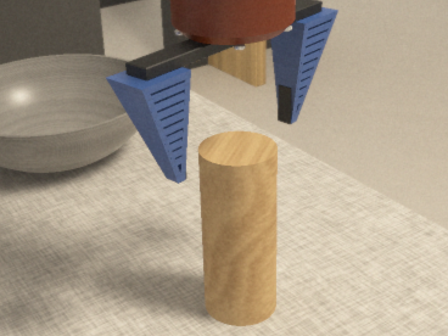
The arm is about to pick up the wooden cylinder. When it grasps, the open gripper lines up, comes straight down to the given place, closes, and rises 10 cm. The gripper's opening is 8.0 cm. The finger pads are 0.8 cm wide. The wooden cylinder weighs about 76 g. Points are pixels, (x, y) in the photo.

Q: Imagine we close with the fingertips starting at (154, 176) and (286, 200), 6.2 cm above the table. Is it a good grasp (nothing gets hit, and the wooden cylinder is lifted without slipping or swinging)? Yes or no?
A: No
